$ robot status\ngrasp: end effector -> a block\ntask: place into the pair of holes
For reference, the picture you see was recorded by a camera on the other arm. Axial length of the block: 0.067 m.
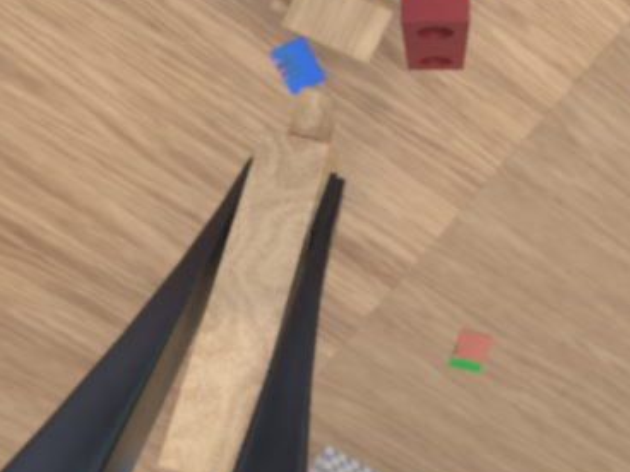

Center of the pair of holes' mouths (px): (435, 48)
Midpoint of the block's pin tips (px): (321, 98)
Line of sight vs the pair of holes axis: 72°
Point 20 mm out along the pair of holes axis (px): (436, 142)
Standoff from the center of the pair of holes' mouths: 8.4 mm
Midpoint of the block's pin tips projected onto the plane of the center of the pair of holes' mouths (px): (323, 62)
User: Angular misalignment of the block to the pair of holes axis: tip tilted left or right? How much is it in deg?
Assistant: Right, 13°
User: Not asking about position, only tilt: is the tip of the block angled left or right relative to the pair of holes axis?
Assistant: Right
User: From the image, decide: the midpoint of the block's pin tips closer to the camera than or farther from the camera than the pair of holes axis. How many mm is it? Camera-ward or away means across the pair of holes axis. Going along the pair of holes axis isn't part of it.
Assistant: Farther, 11.8 mm
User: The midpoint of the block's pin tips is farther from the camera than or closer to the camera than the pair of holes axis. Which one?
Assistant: Farther
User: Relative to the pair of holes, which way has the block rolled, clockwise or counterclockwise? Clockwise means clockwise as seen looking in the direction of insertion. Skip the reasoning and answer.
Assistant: Clockwise
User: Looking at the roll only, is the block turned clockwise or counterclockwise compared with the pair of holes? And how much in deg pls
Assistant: Clockwise, 4°
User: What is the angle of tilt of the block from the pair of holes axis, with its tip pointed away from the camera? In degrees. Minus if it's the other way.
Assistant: -5
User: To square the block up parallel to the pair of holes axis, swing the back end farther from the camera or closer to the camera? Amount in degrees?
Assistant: Closer, 5°
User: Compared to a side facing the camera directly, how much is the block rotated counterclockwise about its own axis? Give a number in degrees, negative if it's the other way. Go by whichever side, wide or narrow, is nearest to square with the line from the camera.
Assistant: 8
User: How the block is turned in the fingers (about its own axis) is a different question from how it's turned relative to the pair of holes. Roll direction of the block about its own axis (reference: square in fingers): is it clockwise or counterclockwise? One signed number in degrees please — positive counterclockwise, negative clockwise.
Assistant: 0
